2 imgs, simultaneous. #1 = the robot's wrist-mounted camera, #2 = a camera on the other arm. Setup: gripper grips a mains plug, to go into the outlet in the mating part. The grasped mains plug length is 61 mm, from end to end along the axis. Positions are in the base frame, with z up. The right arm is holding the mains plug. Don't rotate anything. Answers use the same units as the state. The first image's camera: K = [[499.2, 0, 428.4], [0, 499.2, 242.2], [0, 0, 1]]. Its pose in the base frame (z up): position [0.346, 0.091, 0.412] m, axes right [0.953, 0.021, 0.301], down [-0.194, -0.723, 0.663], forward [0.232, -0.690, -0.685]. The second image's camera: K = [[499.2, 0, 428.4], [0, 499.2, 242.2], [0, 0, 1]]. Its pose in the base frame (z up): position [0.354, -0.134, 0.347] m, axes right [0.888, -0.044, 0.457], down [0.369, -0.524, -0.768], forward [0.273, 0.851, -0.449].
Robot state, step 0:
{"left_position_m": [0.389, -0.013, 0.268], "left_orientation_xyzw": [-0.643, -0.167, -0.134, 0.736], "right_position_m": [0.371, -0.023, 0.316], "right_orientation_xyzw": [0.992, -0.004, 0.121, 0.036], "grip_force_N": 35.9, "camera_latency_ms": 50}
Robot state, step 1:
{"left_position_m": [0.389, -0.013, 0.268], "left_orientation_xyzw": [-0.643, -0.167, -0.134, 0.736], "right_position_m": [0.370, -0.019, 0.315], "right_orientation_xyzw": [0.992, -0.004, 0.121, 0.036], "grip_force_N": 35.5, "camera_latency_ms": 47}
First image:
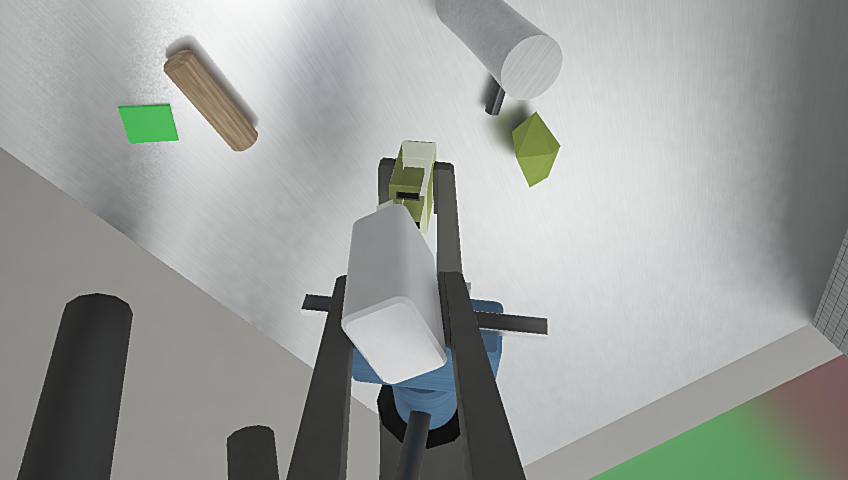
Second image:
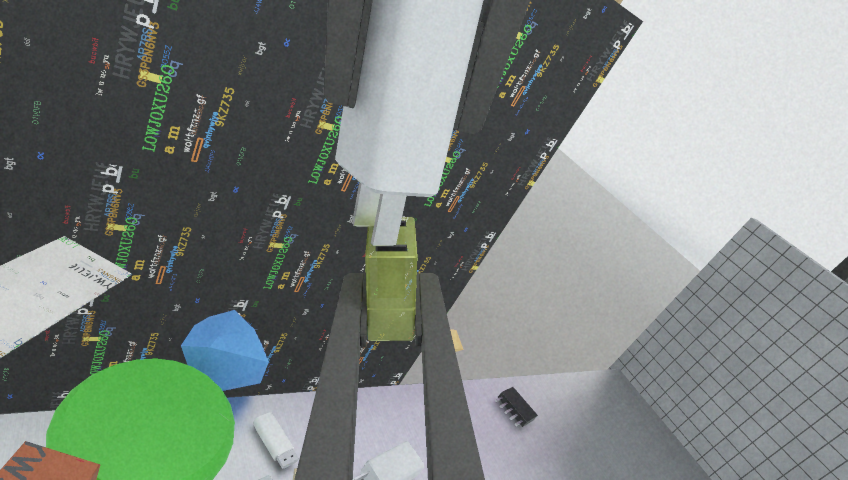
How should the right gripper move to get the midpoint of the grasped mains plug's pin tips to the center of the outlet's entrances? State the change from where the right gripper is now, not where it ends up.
[0.005, 0.003, 0.001]
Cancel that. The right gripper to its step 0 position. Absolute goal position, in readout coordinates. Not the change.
[0.371, -0.023, 0.316]
